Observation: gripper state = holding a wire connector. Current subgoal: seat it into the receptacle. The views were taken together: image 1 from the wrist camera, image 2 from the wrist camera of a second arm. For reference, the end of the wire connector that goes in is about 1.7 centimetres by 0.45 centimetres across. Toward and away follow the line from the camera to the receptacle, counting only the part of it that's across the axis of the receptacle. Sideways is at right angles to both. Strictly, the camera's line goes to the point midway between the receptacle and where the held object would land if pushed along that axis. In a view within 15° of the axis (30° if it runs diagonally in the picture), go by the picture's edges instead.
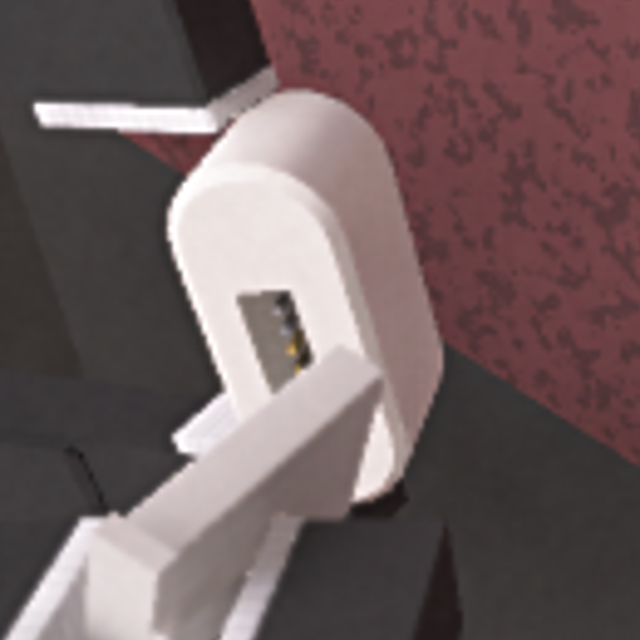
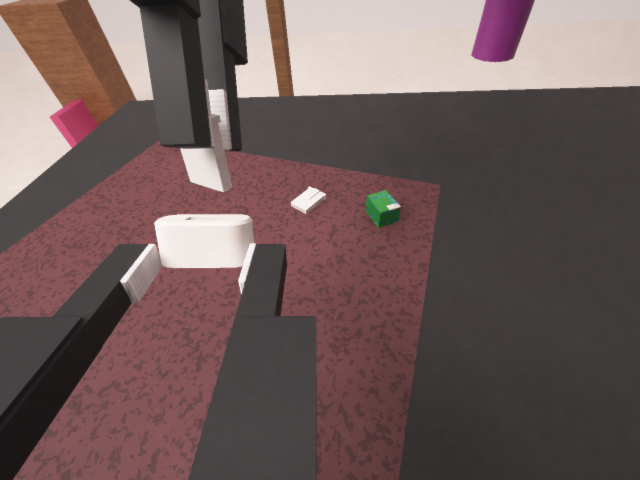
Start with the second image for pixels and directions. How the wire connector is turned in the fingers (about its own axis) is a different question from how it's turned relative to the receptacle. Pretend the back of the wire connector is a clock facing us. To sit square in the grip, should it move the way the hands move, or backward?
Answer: It should move backward, 23°.
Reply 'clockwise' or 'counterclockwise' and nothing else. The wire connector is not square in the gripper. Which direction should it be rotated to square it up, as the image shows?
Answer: counterclockwise
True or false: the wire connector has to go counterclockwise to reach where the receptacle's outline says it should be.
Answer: True.
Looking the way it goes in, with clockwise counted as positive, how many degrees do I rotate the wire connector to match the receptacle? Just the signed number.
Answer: -30
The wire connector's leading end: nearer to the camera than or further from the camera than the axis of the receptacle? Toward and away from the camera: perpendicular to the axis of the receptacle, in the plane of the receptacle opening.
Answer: Further
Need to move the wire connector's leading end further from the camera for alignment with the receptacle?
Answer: No
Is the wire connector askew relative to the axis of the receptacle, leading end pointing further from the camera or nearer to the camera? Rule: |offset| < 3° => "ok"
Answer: Further
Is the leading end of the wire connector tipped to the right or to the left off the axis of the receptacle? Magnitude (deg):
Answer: Right, 8°
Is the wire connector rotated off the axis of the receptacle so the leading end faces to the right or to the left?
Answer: Right
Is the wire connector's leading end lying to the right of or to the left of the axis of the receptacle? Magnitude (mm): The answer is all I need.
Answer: Right, 1.2 mm
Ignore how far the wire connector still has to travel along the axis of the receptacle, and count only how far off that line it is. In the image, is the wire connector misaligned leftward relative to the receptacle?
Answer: No
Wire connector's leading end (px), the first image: x=345, y=429
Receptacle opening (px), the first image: x=293, y=380
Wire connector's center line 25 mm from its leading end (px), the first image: x=118, y=632
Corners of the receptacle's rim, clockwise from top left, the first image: x=233, y=293, x=290, y=289, x=348, y=460, x=296, y=464
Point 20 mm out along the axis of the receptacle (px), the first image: x=214, y=524
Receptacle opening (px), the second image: x=211, y=218
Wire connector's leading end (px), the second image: x=211, y=185
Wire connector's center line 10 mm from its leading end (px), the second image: x=204, y=159
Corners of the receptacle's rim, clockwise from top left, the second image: x=183, y=220, x=189, y=216, x=237, y=216, x=234, y=220
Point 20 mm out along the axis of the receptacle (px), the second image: x=204, y=159
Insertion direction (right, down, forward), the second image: [0.00, 0.96, 0.29]
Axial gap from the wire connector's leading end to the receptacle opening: 10.8 mm
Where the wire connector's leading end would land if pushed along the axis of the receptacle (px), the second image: x=214, y=213
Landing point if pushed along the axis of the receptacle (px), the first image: x=379, y=357
